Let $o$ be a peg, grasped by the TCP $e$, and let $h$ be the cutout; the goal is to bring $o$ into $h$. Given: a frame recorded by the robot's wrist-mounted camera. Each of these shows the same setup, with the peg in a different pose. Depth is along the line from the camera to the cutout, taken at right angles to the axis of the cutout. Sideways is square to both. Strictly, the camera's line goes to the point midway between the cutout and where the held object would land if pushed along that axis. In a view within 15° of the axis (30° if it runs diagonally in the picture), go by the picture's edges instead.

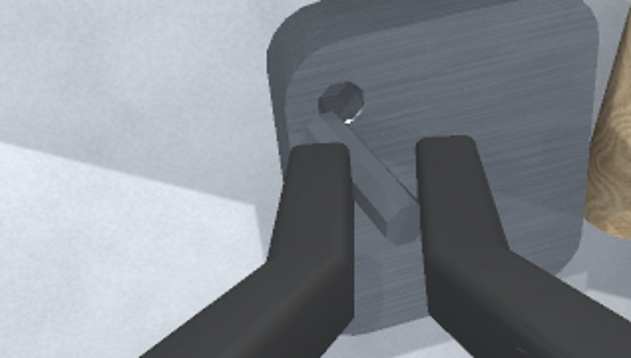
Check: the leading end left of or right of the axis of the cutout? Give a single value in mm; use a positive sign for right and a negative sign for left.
-4.7

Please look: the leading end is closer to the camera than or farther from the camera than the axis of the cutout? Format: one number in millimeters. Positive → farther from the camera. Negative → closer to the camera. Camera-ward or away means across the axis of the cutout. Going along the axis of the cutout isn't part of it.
2.5

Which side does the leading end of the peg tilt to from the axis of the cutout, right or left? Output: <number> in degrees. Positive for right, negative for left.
-10

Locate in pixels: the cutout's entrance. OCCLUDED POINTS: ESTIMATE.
(341, 103)

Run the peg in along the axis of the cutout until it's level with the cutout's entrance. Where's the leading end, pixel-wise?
(322, 126)

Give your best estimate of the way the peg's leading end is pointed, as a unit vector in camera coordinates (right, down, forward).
[-0.45, -0.46, 0.76]

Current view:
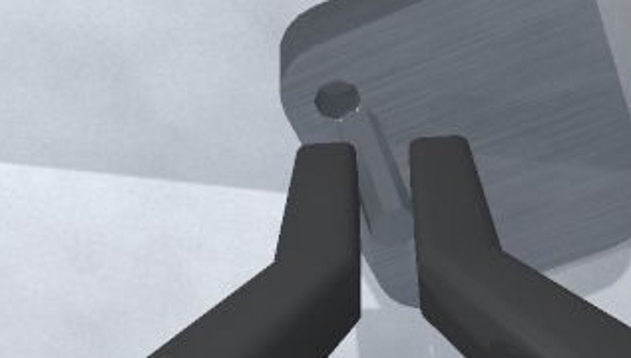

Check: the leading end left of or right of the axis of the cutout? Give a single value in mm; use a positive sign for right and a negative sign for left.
3.0

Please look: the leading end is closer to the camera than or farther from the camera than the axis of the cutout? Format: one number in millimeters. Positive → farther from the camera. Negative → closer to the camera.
-0.1

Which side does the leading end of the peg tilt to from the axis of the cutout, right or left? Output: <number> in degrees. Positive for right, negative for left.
-6

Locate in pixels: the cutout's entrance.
(337, 101)

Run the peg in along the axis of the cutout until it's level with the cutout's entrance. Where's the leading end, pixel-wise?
(354, 98)

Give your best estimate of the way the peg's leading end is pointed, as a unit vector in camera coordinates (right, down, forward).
[-0.17, -0.49, 0.85]

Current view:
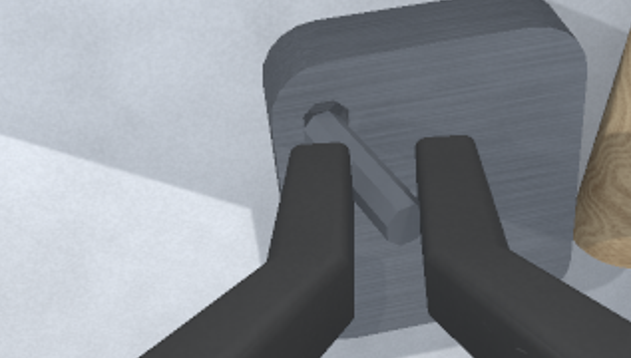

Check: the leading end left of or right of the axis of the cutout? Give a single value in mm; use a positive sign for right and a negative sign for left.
-1.1

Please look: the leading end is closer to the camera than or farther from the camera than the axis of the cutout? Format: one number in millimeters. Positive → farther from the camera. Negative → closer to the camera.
-2.8

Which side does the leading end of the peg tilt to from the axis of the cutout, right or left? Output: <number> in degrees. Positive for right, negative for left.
-17

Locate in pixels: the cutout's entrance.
(326, 121)

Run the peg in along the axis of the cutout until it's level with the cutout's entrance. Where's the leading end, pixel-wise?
(317, 110)

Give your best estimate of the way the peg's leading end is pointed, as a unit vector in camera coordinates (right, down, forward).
[-0.46, -0.47, 0.75]

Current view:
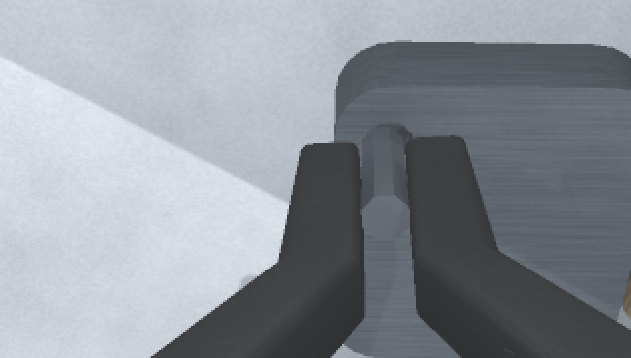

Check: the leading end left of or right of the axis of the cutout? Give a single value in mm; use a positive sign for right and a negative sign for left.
-1.2

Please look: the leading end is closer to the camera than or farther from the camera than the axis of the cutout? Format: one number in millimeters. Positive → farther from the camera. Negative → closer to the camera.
-1.8

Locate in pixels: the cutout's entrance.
(389, 142)

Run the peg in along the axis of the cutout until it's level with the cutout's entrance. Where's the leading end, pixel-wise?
(382, 135)

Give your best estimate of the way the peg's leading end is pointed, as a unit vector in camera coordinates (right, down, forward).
[0.02, -0.31, 0.95]
